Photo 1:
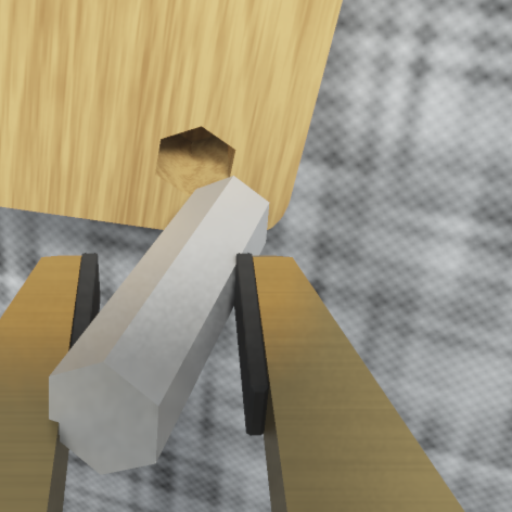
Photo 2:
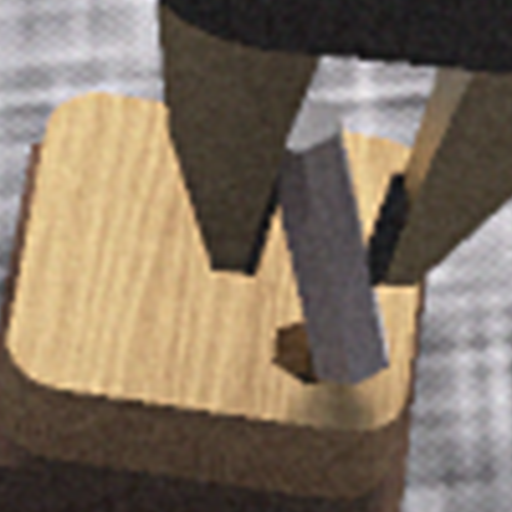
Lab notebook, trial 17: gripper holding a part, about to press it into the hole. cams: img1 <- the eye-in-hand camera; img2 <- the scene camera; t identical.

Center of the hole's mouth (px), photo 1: (194, 162)
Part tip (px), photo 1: (230, 215)
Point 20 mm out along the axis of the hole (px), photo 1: (190, 250)
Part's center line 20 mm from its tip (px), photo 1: (189, 280)
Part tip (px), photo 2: (352, 358)
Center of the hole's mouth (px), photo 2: (310, 351)
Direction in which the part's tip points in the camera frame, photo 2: [0.09, 0.73, 0.68]
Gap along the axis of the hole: 6 mm
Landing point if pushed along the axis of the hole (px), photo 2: (347, 380)
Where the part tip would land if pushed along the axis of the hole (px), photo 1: (230, 190)

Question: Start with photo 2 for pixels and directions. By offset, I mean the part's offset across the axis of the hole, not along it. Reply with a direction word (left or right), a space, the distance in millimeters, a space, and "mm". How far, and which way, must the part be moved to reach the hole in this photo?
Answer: left 6 mm

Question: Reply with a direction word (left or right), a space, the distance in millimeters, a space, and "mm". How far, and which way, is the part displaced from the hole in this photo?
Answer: right 6 mm

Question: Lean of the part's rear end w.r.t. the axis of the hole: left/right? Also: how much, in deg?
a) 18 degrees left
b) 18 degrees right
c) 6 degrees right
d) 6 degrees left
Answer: a

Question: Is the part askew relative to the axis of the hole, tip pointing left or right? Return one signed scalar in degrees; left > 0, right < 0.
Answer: -18

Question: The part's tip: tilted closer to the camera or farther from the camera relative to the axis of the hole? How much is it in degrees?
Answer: 10 degrees closer

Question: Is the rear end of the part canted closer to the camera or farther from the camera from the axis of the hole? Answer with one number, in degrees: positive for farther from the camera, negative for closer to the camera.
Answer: +10

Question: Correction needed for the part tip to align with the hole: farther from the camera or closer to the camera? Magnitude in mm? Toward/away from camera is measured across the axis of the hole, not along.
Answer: 4 mm farther

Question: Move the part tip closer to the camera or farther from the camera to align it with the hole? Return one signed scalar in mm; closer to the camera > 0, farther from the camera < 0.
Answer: -4

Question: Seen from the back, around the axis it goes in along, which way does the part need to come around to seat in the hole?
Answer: Clockwise

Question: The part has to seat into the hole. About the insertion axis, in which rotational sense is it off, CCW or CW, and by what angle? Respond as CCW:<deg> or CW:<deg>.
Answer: CCW:7

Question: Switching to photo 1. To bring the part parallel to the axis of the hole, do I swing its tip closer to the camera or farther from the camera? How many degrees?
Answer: 13 degrees closer
